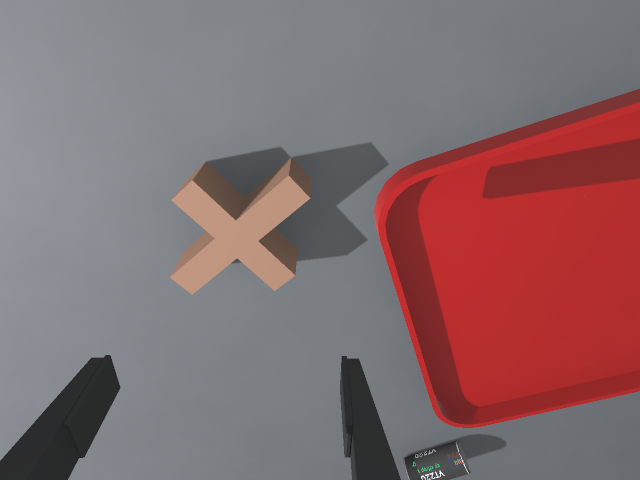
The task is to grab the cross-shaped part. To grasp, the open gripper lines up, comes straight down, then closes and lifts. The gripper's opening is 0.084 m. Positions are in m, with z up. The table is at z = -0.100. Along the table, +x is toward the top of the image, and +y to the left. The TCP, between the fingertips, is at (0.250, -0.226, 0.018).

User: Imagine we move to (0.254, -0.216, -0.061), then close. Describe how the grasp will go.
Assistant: The fingers miss it, and close on air.

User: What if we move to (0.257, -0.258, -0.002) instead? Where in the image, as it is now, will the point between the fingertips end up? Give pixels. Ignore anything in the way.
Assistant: (314, 321)

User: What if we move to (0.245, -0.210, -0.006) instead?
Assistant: (204, 337)

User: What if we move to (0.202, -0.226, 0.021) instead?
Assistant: (240, 456)

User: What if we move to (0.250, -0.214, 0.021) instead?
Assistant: (194, 377)
